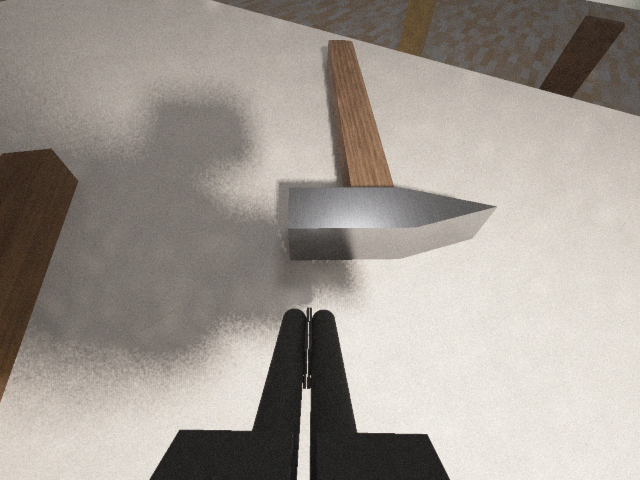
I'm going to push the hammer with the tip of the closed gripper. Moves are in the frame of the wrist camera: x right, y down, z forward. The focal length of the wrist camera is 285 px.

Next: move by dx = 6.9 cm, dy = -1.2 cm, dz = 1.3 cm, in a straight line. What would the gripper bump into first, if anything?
Nothing

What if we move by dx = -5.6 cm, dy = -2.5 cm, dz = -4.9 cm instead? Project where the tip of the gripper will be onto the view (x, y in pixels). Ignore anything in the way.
[86, 277]
